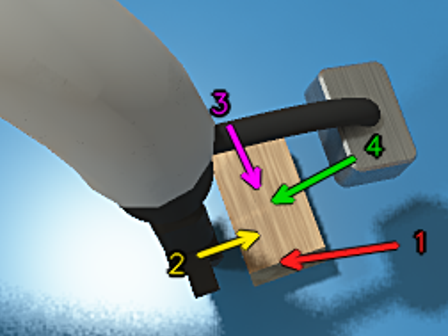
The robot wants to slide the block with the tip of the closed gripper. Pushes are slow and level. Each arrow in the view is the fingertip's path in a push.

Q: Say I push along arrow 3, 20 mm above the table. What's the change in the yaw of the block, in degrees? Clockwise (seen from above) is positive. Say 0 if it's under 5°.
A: 0
